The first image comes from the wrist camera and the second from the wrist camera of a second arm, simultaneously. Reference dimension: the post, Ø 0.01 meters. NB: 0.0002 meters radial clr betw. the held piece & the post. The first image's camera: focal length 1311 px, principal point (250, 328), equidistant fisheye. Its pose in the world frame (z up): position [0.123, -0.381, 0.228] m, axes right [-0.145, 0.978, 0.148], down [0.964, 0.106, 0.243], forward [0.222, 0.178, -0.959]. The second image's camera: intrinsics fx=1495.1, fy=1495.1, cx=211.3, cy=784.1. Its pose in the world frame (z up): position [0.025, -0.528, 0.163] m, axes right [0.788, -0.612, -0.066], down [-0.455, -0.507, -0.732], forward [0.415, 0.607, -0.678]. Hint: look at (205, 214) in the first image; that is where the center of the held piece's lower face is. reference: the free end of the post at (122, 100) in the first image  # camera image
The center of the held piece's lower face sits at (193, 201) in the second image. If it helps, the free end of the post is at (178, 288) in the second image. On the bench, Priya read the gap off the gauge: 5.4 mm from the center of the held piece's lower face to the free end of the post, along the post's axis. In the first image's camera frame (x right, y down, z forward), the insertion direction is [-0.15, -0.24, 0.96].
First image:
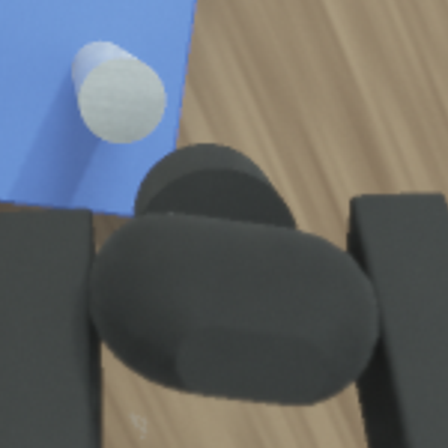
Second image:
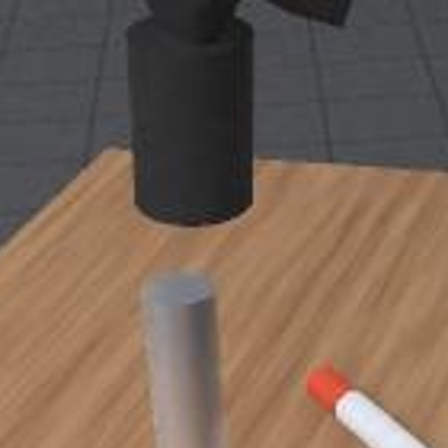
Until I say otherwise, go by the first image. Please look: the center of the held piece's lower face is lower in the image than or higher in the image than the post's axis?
lower

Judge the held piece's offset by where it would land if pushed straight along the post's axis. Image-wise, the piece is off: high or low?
Low

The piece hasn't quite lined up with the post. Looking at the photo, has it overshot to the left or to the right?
It has overshot to the right.

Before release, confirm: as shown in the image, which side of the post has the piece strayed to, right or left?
Right
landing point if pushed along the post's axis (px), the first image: (200, 207)
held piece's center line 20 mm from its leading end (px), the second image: (189, 47)

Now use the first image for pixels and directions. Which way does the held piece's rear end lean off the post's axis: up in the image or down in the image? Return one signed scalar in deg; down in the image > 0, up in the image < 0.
0

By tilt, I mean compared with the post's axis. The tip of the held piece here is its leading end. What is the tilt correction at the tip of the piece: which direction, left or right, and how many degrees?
Left, 4°
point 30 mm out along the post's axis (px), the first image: (139, 124)
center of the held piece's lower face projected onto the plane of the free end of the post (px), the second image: (196, 240)
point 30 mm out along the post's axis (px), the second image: (157, 46)
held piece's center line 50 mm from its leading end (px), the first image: (239, 323)

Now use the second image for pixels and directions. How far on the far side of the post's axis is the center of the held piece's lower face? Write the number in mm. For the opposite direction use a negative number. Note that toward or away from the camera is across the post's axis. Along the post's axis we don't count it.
15

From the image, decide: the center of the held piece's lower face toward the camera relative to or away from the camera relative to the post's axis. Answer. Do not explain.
away
